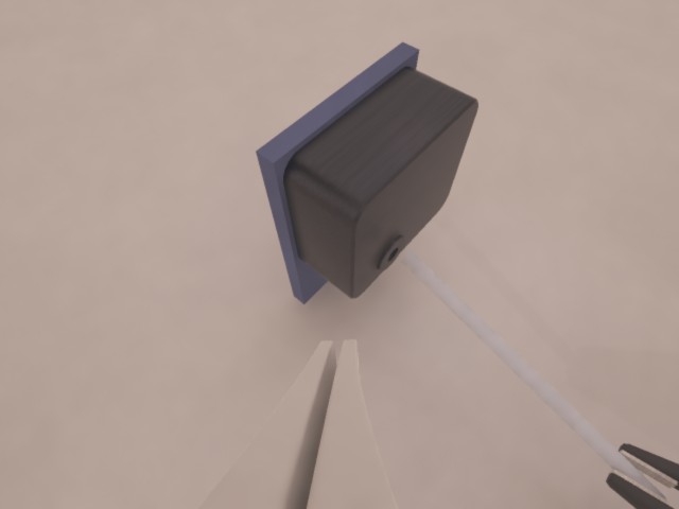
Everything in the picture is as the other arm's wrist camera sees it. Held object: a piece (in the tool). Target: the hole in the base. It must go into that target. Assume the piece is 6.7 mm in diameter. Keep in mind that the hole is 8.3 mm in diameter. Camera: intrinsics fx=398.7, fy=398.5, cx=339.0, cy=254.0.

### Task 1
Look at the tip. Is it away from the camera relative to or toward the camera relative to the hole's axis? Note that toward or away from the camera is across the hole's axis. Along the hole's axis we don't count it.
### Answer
Toward
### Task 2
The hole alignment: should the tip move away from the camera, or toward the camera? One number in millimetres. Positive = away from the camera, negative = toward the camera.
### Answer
10.7
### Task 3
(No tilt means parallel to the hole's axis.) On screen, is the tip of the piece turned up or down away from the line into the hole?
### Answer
up
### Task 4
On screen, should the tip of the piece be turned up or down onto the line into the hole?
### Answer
down
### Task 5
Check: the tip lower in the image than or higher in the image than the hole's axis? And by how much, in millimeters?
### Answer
Higher, 2.9 mm
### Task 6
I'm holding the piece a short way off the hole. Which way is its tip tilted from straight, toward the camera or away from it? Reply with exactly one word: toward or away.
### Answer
toward
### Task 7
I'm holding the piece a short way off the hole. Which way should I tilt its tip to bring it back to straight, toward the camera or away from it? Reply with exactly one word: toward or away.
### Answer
away
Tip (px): [406, 256]
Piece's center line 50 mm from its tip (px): [491, 339]
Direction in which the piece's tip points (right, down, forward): [-0.69, -0.70, 0.17]
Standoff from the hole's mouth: 8.1 mm
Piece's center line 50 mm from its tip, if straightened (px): [507, 325]
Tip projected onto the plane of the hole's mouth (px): [391, 246]
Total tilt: 14°
